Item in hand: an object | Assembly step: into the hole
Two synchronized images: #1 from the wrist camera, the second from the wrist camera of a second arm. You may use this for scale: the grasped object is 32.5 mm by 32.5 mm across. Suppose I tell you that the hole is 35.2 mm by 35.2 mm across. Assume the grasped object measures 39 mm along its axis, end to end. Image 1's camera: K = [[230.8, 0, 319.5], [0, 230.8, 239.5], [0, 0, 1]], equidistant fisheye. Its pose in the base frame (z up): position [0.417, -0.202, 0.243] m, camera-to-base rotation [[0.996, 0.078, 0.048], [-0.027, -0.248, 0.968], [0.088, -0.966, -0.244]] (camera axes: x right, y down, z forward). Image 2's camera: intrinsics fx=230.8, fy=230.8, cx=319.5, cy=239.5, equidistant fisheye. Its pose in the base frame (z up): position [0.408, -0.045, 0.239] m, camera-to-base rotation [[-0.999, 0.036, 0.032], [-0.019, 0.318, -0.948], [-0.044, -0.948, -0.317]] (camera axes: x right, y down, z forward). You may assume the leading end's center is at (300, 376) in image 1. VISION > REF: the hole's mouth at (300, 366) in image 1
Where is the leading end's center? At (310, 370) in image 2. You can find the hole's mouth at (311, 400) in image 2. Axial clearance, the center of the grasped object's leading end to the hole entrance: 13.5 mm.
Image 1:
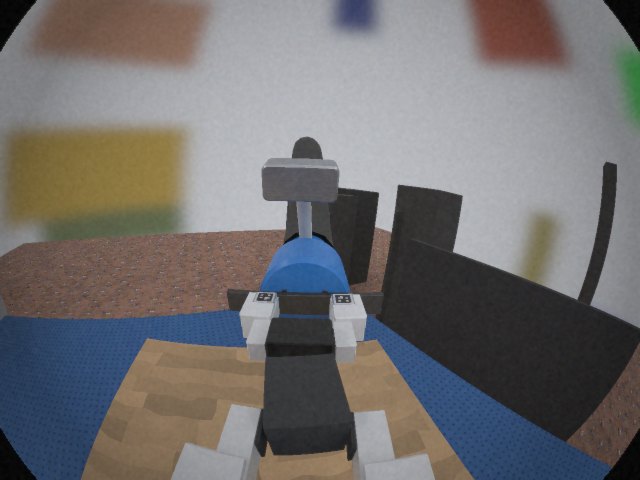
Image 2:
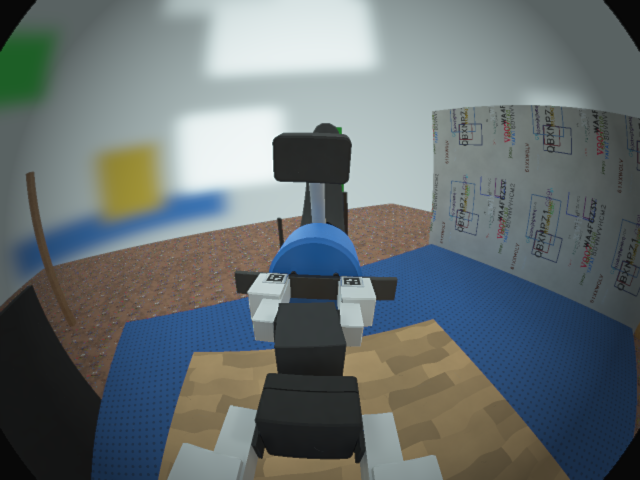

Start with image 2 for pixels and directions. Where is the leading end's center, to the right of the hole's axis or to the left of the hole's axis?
left
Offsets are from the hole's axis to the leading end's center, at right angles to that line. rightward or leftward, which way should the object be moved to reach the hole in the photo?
rightward
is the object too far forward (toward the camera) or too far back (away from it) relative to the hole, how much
too far forward, 7.2 mm
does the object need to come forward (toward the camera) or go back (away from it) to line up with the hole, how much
back, 7.2 mm
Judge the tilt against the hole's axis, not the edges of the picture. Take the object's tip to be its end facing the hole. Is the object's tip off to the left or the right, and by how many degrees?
The right, 7°
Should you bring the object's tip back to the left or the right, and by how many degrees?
The left, 7°
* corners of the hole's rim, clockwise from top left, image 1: (266, 343), (332, 345), (329, 384), (273, 382)
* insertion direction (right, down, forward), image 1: [-0.02, -0.29, 0.96]
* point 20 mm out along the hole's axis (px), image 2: (313, 370)
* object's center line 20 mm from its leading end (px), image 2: (308, 344)
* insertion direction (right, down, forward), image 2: [-0.02, 0.28, -0.96]
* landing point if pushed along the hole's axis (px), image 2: (309, 391)
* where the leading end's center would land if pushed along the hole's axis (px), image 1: (301, 358)
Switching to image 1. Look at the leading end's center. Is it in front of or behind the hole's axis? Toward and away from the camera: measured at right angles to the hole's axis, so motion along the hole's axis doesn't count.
in front
